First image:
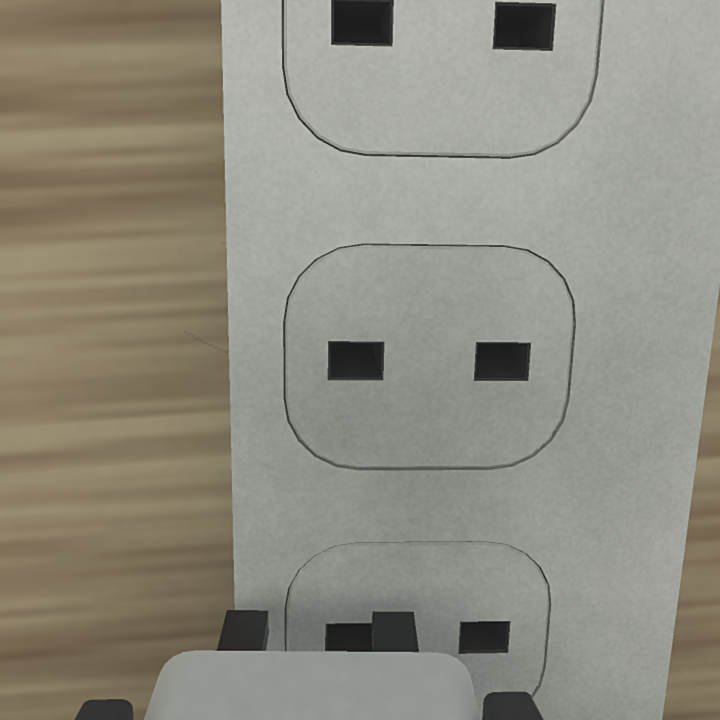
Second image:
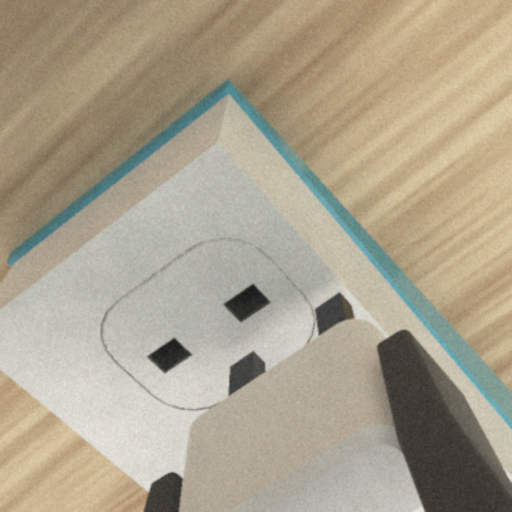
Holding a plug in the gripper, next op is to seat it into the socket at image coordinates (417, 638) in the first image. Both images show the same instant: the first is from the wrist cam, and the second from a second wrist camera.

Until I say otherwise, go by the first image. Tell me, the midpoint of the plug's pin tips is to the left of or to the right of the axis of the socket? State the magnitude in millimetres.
15.0 mm left
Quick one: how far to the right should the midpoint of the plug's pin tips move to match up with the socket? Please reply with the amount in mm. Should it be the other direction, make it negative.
15.0
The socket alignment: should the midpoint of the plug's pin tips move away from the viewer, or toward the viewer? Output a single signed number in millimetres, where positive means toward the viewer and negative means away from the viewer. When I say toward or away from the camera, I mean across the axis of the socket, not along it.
-9.8
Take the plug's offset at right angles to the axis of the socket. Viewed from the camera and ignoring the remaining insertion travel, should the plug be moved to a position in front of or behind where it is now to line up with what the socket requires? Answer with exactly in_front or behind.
behind
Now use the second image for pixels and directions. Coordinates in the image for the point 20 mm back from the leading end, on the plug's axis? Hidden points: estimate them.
x=294, y=400
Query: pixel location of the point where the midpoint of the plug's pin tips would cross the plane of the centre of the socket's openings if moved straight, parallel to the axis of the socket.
x=288, y=315
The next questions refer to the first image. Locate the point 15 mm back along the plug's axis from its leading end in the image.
x=317, y=681
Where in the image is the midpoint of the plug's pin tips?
x=320, y=620
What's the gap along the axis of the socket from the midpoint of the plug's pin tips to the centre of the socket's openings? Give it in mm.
7.0 mm
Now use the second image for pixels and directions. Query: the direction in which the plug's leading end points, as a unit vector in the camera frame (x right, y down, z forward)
[-0.03, -0.41, 0.91]
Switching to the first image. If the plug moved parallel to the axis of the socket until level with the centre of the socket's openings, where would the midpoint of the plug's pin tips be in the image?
x=320, y=596
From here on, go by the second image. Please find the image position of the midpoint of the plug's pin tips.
x=289, y=334
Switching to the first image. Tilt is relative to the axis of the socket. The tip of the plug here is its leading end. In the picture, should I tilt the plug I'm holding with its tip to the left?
Yes
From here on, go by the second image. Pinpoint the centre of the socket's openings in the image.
x=207, y=330
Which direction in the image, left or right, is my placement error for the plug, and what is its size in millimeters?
Right, 17.2 mm
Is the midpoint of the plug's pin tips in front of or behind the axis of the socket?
In front
